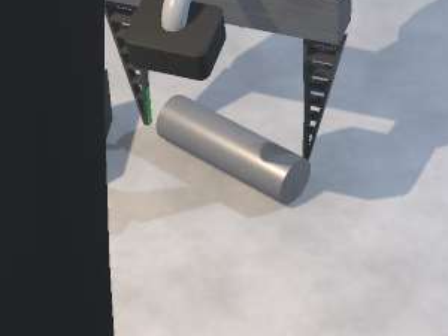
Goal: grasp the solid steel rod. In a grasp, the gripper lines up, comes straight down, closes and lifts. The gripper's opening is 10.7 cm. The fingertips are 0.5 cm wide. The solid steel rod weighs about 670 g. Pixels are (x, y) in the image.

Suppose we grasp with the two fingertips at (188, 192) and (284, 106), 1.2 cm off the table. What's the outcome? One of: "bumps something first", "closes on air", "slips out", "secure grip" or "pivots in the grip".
secure grip
